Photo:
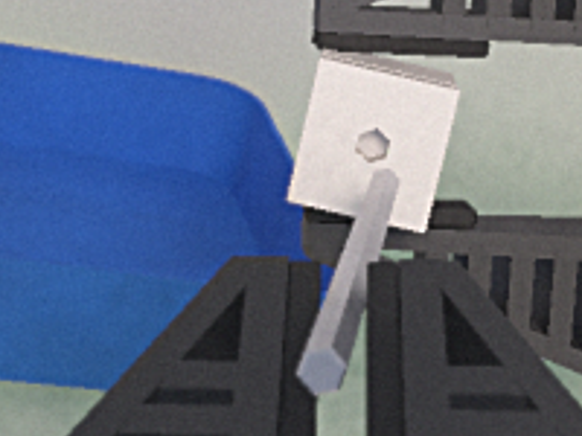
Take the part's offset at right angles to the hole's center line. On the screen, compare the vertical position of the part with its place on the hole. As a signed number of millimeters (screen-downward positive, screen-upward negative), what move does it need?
-1.4 mm

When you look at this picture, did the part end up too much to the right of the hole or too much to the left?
right

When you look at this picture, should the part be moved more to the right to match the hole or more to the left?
left

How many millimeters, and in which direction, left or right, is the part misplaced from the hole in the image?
1.3 mm, right

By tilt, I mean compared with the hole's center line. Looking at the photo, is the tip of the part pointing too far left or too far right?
It's pointing too far right.
